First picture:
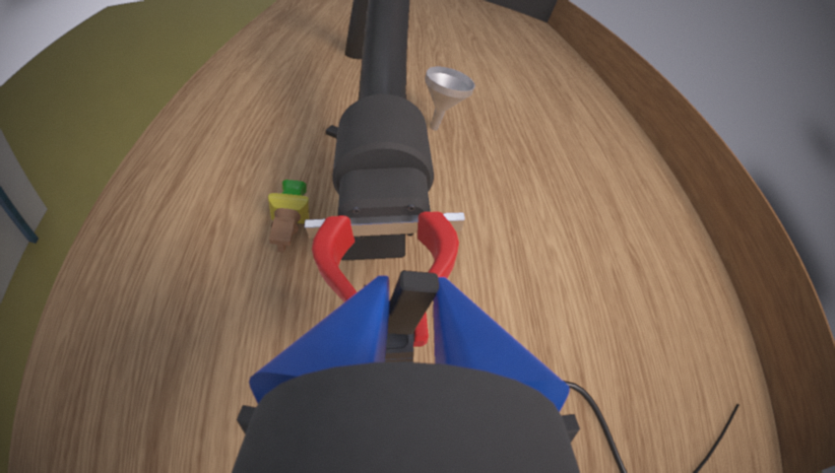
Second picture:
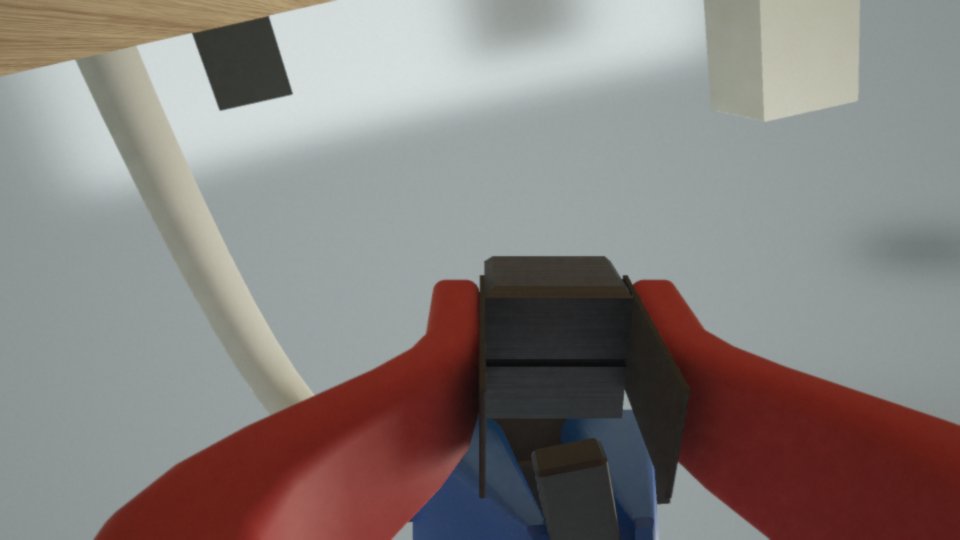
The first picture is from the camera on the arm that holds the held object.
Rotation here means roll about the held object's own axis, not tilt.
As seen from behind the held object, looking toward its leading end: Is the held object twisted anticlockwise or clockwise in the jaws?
anticlockwise
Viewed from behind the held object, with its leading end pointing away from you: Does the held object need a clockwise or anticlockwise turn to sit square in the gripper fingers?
clockwise
